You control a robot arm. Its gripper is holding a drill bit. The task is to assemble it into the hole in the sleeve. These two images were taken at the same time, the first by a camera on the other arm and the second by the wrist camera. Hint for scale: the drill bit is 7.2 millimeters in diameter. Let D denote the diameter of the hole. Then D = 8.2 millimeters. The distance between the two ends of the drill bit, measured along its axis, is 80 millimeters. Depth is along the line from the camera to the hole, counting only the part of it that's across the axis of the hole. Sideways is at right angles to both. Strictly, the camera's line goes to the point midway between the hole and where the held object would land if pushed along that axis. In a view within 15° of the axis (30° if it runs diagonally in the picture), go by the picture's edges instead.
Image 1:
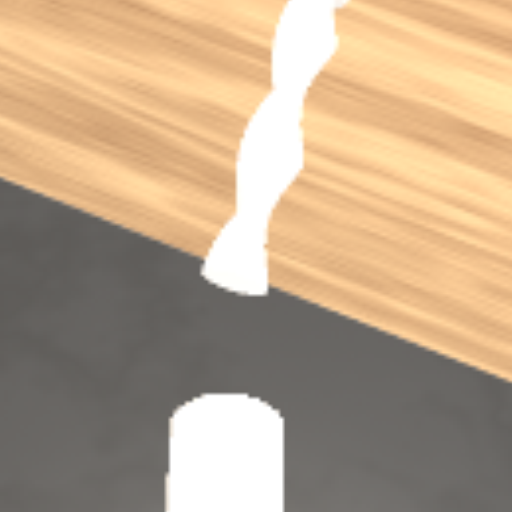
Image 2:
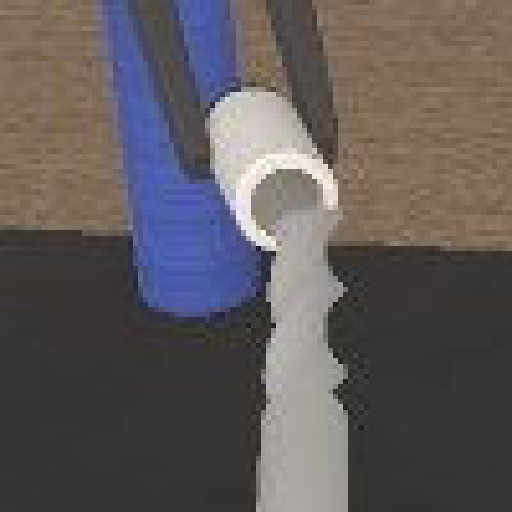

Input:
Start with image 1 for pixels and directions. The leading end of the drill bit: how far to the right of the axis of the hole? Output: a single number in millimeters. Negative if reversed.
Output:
0.3

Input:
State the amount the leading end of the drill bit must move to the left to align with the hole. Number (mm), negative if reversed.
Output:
0.3

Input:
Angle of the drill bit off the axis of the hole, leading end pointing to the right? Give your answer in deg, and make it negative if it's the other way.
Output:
-12

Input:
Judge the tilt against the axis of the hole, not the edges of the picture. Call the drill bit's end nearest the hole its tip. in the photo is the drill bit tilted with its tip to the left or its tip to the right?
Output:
left

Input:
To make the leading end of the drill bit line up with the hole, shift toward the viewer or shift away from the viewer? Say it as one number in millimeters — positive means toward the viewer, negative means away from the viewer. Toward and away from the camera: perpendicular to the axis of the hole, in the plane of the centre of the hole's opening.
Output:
-4.0

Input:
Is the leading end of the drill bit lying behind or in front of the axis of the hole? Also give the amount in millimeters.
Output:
in front, 4.0 mm
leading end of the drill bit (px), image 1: (234, 281)
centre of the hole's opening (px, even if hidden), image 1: (227, 423)
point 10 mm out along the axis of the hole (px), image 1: (229, 345)
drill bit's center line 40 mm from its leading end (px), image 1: (313, 15)
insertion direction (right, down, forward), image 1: [0.00, 0.84, -0.54]
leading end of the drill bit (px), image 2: (308, 222)
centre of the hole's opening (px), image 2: (287, 203)
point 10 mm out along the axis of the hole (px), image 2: (305, 239)
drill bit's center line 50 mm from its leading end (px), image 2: (304, 454)
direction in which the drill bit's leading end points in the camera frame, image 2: [-0.03, -0.49, 0.87]
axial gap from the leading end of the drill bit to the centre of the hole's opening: 15.2 mm
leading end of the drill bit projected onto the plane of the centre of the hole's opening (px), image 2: (280, 169)
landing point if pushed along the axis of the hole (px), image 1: (230, 401)

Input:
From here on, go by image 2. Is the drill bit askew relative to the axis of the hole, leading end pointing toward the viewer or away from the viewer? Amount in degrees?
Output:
away, 5°

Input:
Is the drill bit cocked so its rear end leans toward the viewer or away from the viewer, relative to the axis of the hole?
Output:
toward
